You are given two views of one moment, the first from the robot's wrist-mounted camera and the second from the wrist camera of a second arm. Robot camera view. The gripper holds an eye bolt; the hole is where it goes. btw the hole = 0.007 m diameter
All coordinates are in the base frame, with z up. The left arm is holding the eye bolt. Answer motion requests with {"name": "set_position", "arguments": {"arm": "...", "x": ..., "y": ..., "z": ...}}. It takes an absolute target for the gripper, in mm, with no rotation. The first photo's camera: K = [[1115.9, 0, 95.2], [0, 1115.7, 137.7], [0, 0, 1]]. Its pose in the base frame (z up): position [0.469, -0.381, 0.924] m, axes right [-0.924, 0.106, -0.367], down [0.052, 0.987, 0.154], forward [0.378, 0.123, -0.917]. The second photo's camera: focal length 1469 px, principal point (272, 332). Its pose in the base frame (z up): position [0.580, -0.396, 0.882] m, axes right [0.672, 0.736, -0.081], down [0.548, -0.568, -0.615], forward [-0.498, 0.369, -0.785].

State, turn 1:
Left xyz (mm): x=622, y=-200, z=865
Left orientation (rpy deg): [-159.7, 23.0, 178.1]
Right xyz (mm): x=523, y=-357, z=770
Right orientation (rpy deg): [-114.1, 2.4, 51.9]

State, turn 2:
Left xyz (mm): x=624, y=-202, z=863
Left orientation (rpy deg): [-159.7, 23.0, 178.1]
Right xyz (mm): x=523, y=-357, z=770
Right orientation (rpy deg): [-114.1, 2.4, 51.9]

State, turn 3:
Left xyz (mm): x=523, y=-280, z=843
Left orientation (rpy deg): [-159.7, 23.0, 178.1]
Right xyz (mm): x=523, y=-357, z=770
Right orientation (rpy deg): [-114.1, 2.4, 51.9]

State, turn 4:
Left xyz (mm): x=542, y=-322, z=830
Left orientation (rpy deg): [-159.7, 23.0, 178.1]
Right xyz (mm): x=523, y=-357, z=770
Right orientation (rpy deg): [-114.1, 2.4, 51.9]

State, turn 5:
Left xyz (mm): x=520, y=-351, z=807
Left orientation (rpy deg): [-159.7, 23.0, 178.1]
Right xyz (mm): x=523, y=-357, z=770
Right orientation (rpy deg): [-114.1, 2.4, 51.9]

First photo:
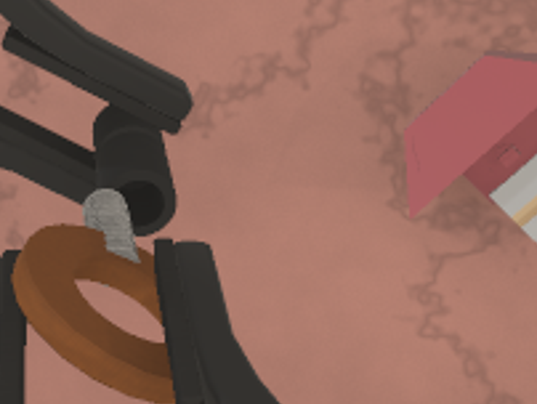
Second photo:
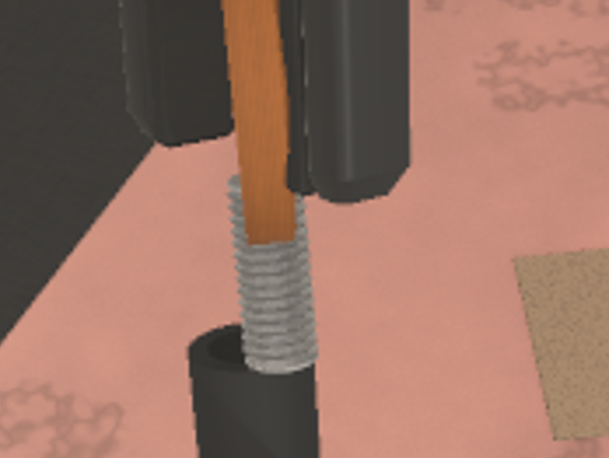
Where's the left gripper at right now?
x=520, y=-351, z=807
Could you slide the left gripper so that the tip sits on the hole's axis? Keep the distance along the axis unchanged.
{"name": "set_position", "arguments": {"arm": "left", "x": 516, "y": -351, "z": 805}}
